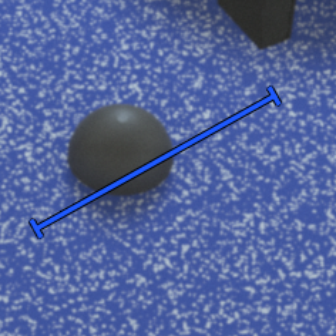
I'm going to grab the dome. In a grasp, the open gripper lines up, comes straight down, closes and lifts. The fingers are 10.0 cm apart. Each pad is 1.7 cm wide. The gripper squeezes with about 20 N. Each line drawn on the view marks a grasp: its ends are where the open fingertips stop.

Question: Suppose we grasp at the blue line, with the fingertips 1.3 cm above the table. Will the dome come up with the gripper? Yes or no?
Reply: No
